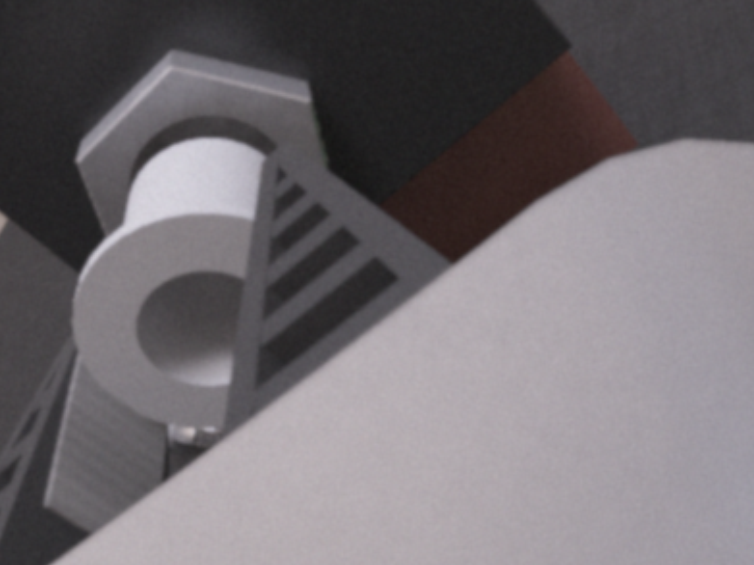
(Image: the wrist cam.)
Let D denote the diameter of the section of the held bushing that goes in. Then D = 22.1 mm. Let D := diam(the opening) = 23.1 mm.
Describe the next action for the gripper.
It's lined up and straight, so slide it straight in.

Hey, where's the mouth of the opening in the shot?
[210, 190]

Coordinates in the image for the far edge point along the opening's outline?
[208, 259]

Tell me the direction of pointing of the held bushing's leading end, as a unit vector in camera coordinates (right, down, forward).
[-0.04, -0.57, 0.82]

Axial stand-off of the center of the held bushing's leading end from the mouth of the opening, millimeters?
7 mm

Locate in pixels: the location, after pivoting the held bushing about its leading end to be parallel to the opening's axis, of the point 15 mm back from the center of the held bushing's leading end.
[208, 275]

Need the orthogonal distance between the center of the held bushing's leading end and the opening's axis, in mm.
0 mm
